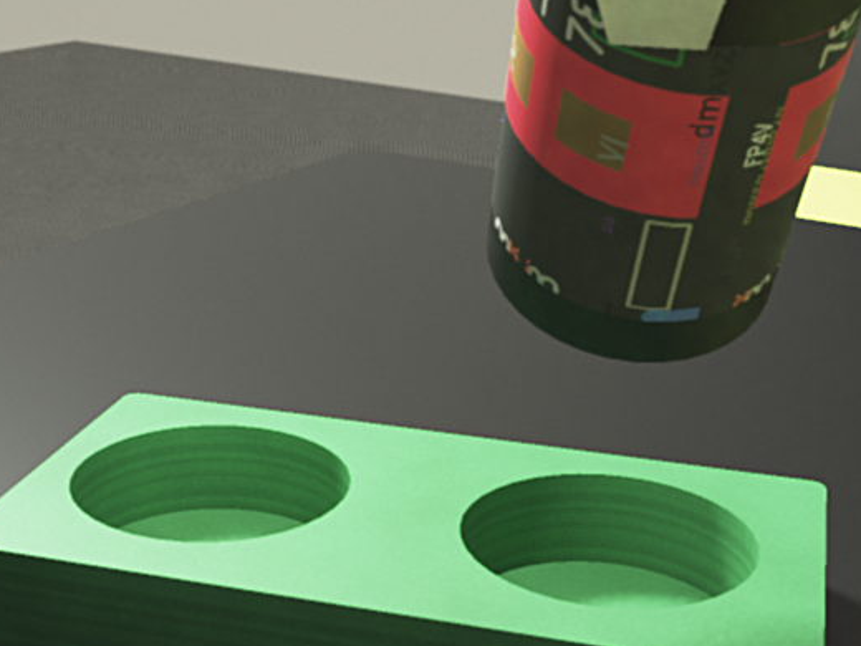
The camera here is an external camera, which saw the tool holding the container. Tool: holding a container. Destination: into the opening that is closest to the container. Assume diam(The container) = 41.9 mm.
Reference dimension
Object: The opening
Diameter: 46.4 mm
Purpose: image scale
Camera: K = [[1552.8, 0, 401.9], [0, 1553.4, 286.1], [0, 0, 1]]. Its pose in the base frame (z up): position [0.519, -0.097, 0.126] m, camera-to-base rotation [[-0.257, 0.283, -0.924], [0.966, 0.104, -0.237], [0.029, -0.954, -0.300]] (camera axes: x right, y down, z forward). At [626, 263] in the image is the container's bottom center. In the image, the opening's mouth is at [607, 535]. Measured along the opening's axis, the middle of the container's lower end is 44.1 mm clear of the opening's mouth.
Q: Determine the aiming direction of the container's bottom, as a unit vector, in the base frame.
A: [-0.47, -0.15, -0.87]
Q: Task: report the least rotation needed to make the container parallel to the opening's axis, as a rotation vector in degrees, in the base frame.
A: [9, -28, 0]
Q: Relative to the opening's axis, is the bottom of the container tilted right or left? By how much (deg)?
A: left, 6.1 degrees
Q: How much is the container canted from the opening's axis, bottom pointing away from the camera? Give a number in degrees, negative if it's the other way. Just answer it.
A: 28.8
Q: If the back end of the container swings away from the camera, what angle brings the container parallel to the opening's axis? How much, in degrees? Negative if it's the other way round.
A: 28.8
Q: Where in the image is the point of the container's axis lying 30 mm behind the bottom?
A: [662, 107]
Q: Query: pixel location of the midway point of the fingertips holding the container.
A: [676, 12]
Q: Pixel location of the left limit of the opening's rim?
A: [460, 520]
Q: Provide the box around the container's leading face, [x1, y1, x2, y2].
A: [499, 176, 754, 360]
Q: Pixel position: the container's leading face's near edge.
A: [611, 357]
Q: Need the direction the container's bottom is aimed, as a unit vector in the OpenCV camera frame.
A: [-0.06, 0.68, 0.73]
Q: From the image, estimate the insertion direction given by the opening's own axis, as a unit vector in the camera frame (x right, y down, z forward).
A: [-0.03, 0.95, 0.30]
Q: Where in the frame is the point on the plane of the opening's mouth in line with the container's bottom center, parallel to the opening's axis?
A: [606, 534]
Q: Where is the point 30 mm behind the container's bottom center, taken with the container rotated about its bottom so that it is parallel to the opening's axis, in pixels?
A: [641, 60]
